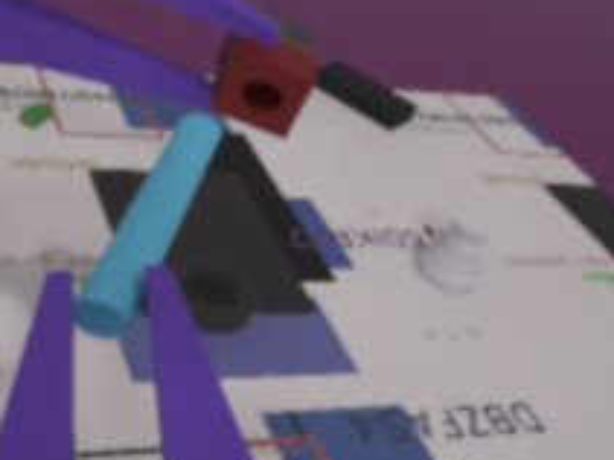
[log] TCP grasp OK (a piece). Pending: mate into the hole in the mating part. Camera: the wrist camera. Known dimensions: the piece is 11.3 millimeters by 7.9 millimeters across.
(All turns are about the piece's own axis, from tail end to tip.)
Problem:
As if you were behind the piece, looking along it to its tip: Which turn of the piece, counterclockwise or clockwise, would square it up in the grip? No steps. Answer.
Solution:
counterclockwise
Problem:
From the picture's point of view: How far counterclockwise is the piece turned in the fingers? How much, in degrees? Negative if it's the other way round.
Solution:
-13
